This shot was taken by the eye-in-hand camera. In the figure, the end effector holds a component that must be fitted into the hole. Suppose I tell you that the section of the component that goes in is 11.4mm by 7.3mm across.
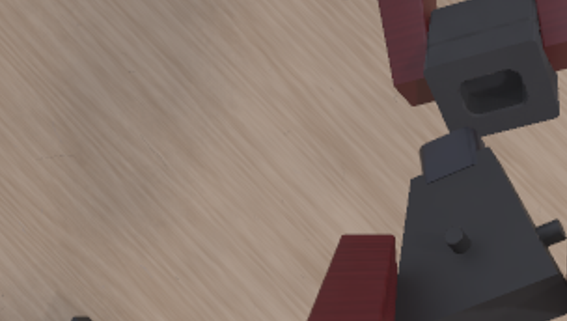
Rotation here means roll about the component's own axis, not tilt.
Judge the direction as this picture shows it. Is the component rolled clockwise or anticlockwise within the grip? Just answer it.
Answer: anticlockwise
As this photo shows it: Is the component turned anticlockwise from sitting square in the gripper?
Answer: yes
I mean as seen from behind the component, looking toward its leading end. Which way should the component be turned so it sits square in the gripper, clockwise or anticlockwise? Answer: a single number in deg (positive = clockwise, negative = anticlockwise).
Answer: +23.2
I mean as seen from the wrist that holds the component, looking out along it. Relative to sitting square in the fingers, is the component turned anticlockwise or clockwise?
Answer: anticlockwise
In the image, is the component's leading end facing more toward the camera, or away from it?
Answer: away
